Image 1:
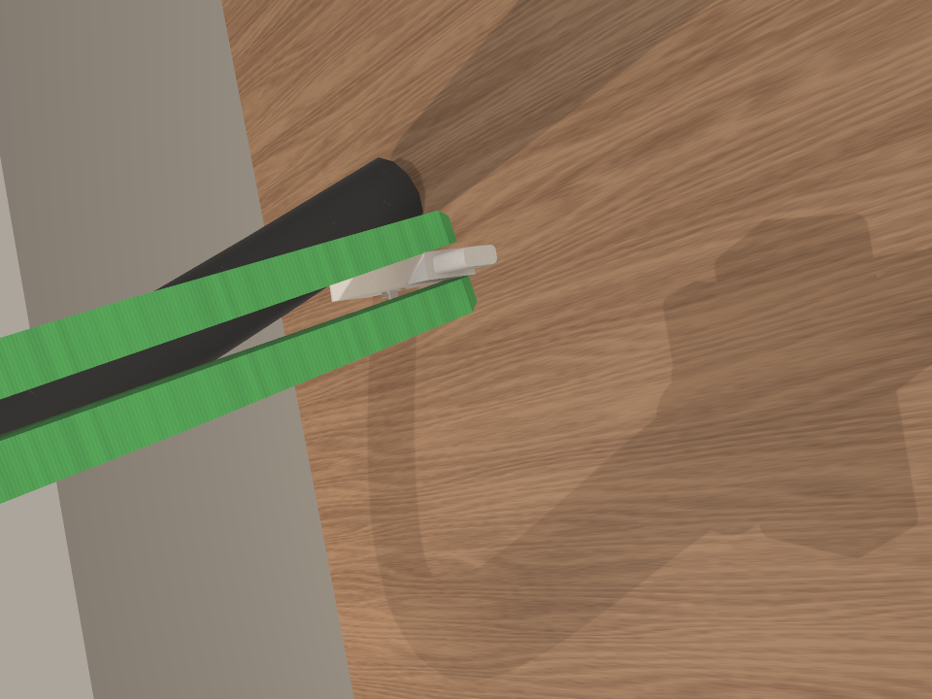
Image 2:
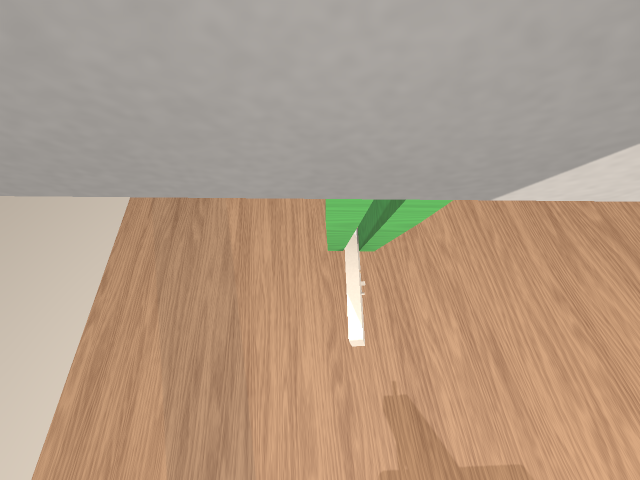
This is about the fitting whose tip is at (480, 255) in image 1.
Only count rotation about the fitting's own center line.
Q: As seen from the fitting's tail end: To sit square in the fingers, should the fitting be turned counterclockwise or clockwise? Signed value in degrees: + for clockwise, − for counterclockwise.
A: +12
